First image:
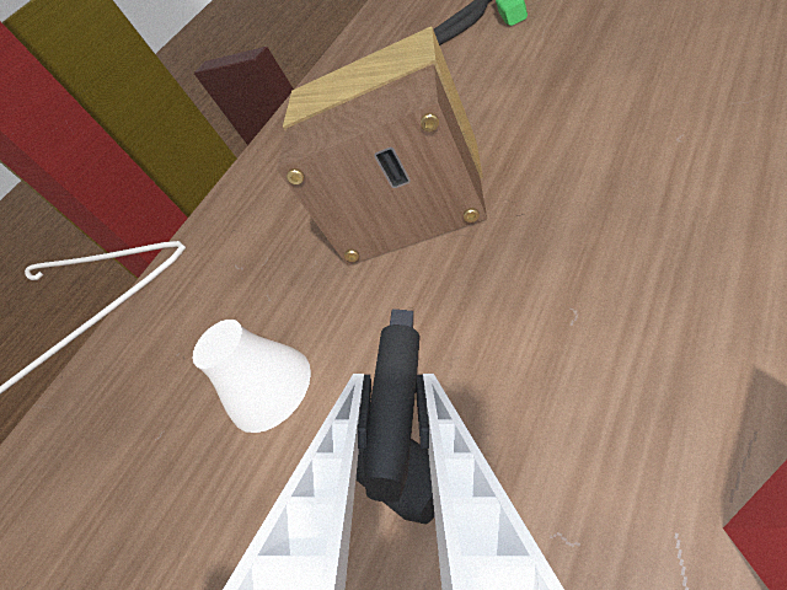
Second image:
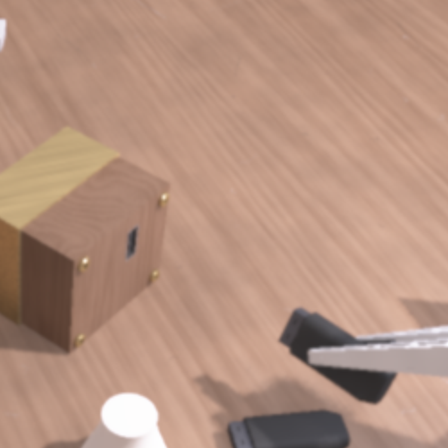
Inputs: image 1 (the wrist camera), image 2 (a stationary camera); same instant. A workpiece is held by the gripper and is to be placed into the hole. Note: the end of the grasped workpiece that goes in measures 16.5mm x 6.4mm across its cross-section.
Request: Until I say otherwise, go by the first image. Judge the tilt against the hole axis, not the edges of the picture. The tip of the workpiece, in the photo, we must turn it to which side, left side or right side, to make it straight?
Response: left
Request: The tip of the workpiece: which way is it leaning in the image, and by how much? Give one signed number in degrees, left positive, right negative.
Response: -6°
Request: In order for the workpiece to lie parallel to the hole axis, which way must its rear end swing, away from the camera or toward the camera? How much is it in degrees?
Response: 2° toward
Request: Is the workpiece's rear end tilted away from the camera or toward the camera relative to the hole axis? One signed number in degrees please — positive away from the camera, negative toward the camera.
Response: 2
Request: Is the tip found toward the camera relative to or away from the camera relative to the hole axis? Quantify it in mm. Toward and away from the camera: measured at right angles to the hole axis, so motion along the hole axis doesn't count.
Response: 1 mm toward
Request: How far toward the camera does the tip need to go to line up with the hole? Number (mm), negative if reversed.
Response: -1
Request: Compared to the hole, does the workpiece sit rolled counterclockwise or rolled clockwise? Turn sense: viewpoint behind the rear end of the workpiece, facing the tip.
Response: clockwise
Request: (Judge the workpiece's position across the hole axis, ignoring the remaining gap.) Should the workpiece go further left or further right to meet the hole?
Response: left
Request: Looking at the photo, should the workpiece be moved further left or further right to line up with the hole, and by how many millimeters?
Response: Further left, 3 mm
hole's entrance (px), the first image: (392, 168)
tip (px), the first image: (402, 326)
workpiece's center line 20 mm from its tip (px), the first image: (395, 385)
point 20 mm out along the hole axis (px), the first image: (392, 200)
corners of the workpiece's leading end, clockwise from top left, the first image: (391, 308), (414, 310), (412, 343), (391, 341)
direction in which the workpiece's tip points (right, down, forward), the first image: [0.11, -0.77, 0.63]
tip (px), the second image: (289, 324)
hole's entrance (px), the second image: (131, 243)
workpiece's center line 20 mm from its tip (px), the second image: (328, 349)
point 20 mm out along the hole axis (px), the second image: (167, 263)
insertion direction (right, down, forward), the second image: [-0.73, -0.49, 0.47]
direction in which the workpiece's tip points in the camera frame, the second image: [-0.65, -0.55, 0.53]
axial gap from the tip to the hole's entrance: 81 mm
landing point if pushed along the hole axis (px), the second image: (136, 239)
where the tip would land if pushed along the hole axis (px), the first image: (400, 165)
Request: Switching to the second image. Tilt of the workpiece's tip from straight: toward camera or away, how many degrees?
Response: Away, 5°
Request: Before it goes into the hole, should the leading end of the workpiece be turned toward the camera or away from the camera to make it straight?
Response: toward
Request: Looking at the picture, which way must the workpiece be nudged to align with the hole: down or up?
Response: Down
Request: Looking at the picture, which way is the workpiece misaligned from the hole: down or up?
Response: Up
